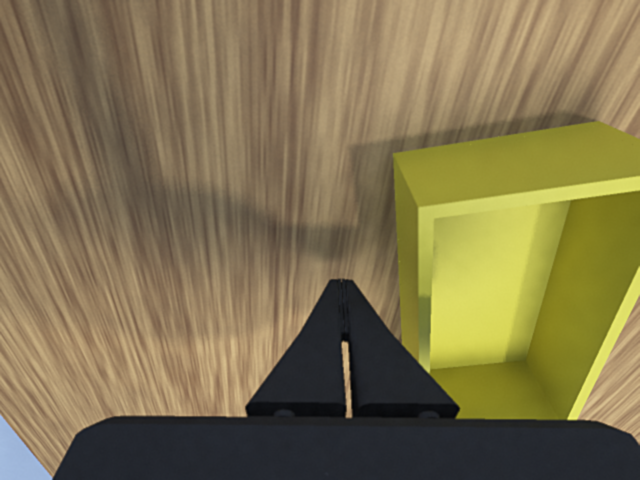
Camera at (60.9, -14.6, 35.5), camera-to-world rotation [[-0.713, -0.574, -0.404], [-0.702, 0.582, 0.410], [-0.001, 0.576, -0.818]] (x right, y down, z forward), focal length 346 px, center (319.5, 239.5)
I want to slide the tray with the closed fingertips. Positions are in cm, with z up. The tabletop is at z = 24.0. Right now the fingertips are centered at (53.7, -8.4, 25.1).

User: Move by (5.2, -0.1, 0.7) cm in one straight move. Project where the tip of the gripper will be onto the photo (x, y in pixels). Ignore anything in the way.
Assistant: (234, 212)

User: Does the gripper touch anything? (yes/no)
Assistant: no
